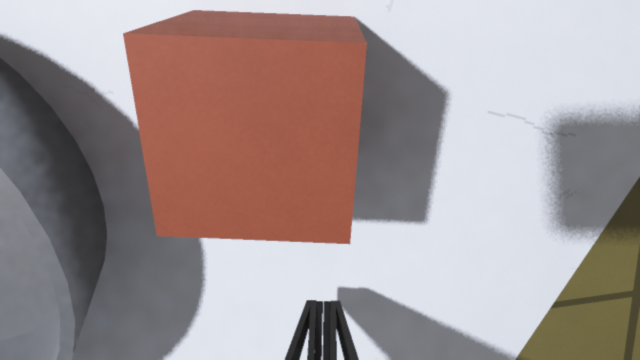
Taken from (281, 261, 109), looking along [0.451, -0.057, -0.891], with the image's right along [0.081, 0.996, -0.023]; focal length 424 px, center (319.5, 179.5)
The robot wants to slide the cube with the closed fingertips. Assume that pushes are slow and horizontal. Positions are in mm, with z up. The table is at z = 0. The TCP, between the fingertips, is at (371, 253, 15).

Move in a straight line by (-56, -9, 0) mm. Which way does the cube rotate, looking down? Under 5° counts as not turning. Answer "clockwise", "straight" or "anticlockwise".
straight
